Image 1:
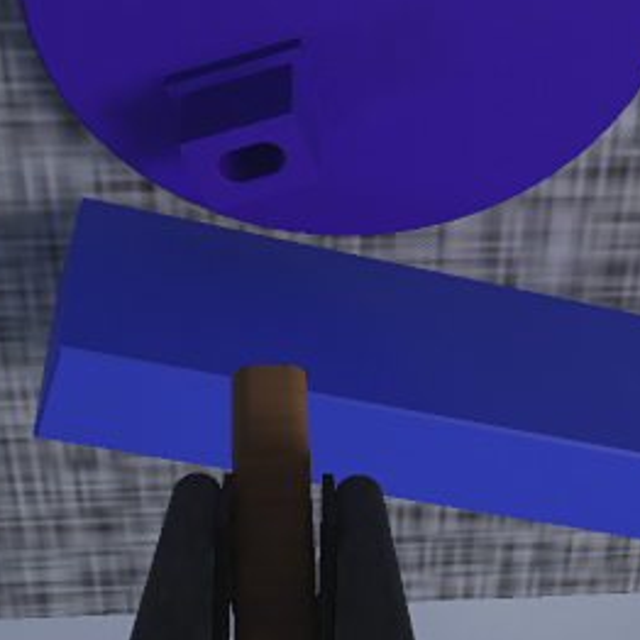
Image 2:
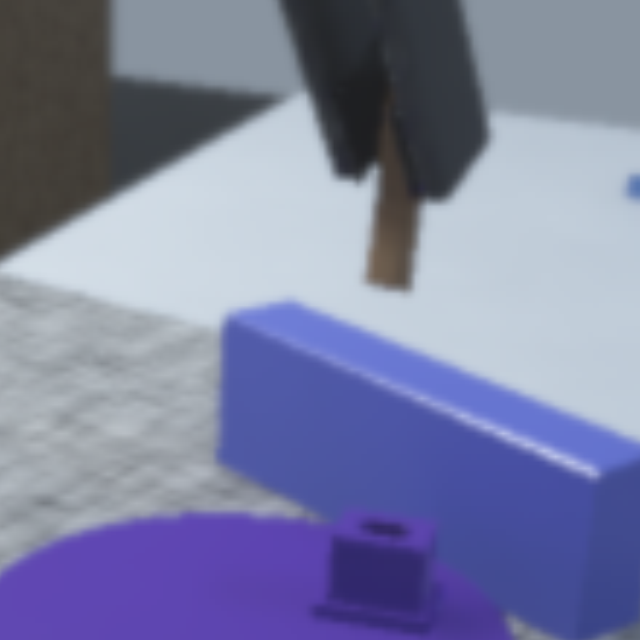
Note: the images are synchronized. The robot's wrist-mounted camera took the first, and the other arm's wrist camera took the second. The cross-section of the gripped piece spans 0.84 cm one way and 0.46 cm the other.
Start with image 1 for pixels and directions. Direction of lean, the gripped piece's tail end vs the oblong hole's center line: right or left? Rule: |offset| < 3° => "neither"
neither

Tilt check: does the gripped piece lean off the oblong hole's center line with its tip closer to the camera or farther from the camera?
Closer

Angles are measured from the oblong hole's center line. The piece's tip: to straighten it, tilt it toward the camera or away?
Away, by 8°.

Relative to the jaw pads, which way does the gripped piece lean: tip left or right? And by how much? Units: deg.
Left, 3°

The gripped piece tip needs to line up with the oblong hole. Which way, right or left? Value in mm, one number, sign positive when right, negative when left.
-2

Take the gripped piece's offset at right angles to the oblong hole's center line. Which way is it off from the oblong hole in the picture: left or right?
Right

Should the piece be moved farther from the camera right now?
Yes

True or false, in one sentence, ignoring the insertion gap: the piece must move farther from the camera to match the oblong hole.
True, it must move farther from the camera.

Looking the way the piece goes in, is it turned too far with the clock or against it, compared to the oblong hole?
With it

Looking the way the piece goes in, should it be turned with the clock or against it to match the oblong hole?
Against it
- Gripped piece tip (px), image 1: (268, 376)
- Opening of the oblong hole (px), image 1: (250, 163)
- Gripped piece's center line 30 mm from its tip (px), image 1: (275, 618)
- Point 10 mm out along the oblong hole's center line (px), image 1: (250, 209)
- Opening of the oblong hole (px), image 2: (385, 528)
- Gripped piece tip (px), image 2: (387, 287)
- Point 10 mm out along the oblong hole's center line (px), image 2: (390, 474)
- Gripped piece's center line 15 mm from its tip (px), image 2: (399, 194)
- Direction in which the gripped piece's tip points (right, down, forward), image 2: [-0.11, 0.96, 0.26]
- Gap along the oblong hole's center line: 42 mm
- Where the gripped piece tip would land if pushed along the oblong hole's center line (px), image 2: (368, 527)
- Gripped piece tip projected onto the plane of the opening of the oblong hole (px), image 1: (269, 153)
